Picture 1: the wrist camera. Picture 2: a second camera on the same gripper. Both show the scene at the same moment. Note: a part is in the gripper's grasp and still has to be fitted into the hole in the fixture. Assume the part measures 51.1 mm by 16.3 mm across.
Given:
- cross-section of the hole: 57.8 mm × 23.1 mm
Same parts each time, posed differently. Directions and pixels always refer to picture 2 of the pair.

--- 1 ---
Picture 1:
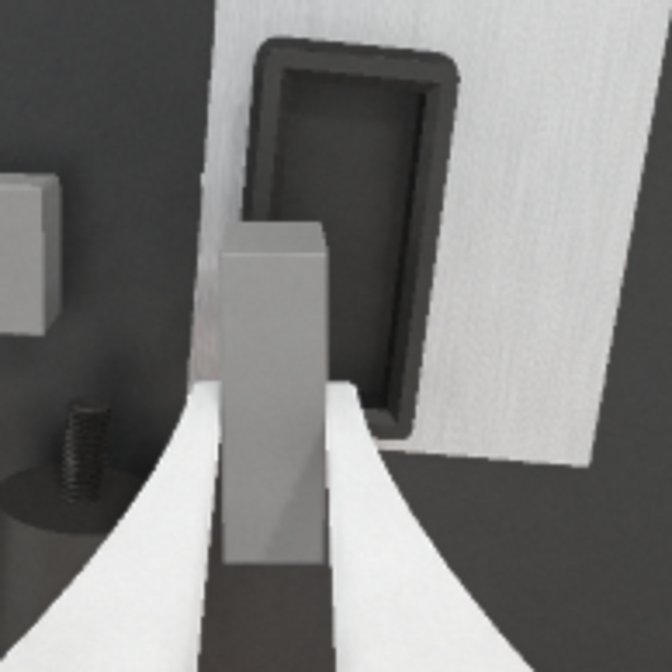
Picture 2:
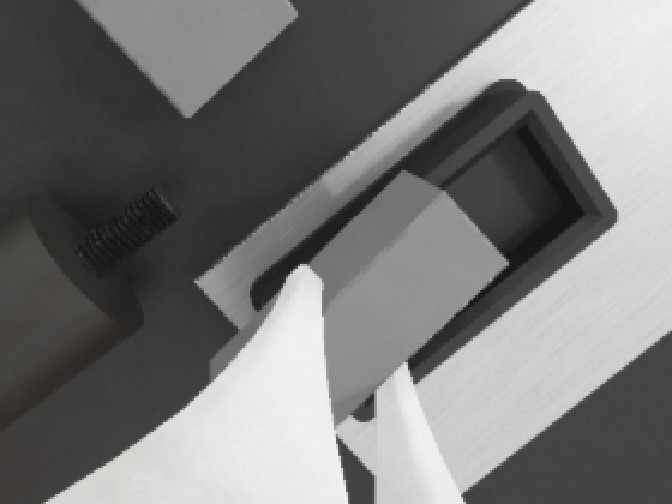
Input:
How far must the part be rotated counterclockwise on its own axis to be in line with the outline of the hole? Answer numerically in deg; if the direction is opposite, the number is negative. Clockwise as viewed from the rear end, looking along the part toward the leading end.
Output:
-5
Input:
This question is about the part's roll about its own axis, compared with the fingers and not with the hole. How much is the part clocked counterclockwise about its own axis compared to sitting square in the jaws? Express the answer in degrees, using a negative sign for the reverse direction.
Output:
0
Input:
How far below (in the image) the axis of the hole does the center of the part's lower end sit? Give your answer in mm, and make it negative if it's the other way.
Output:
4.5
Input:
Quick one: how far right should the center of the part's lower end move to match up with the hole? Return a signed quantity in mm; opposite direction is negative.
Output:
22.4
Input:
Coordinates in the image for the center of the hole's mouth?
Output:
(444, 265)
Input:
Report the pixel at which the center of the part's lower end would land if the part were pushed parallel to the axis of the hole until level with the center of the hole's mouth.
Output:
(332, 292)

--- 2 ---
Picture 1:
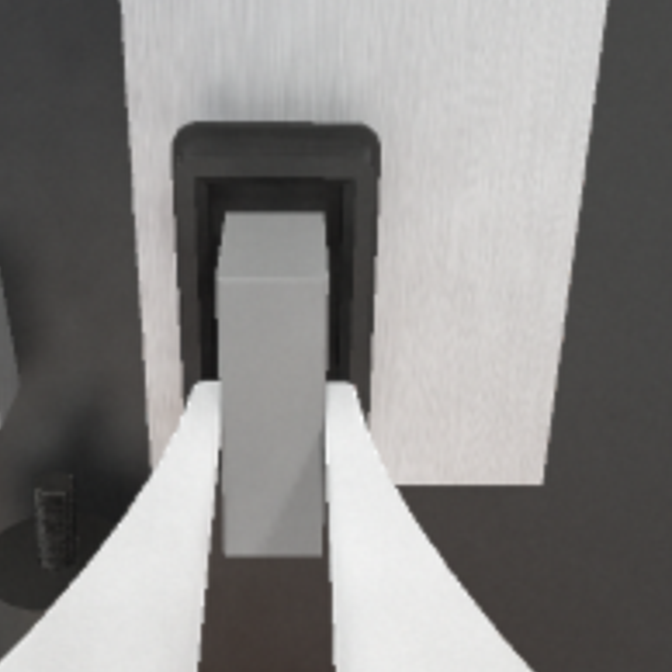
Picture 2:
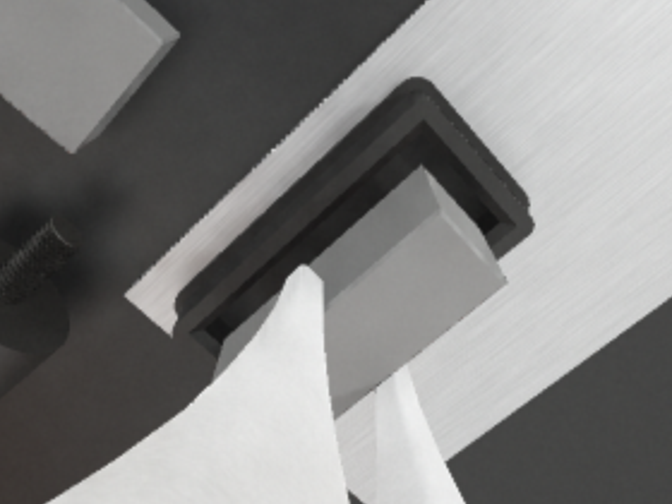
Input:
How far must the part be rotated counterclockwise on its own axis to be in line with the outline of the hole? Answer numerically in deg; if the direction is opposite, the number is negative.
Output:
0
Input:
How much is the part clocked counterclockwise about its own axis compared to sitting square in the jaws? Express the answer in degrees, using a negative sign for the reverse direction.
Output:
0
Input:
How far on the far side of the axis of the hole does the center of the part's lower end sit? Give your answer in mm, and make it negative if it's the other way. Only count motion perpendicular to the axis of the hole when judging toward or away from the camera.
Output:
0.0
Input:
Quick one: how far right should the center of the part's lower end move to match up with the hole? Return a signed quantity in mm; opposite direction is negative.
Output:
0.0
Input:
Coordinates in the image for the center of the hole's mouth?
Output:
(347, 281)
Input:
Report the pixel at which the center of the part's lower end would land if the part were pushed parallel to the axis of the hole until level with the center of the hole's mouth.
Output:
(347, 281)

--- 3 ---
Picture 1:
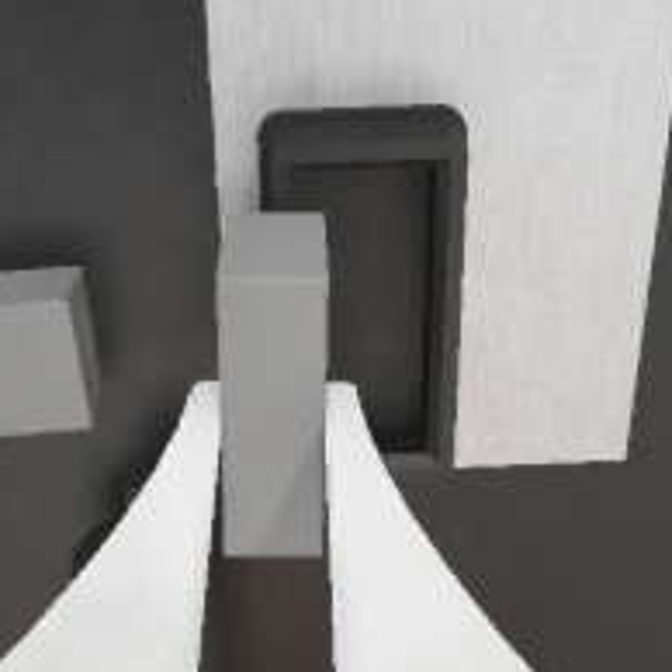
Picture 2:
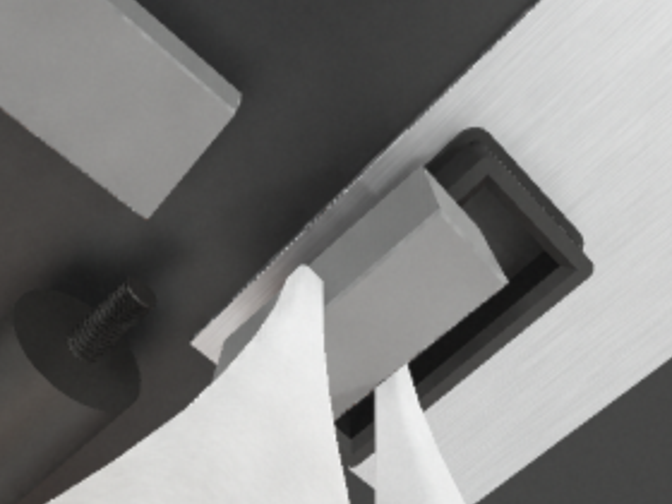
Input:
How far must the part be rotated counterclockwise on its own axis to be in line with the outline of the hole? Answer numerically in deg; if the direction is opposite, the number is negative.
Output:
2
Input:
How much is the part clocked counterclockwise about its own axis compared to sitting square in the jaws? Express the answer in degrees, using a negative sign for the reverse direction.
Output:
0
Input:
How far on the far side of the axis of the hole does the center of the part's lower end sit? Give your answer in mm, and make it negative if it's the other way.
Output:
-12.7
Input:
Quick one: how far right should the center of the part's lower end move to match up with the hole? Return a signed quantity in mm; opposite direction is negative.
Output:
11.3
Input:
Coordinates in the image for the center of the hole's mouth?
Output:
(413, 327)
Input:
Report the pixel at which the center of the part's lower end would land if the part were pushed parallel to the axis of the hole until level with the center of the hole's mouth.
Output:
(347, 280)
